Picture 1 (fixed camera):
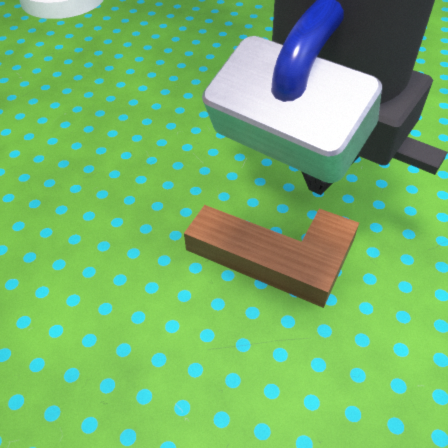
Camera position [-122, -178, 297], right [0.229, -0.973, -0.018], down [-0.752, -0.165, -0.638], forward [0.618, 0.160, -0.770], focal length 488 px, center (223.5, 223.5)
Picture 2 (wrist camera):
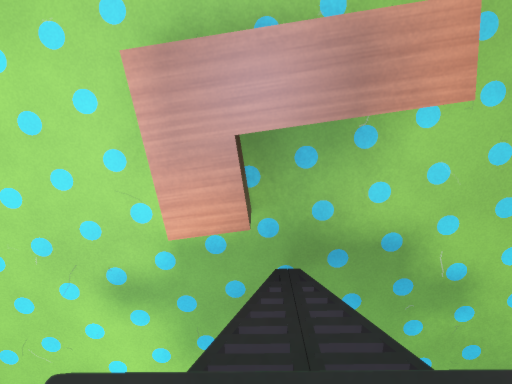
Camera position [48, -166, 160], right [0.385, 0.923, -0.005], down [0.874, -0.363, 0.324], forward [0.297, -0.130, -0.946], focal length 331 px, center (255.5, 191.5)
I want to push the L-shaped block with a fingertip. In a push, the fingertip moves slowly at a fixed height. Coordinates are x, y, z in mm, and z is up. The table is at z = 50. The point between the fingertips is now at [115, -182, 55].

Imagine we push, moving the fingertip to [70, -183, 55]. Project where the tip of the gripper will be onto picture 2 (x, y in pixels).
[235, 164]

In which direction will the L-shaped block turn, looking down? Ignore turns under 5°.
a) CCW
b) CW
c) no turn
b
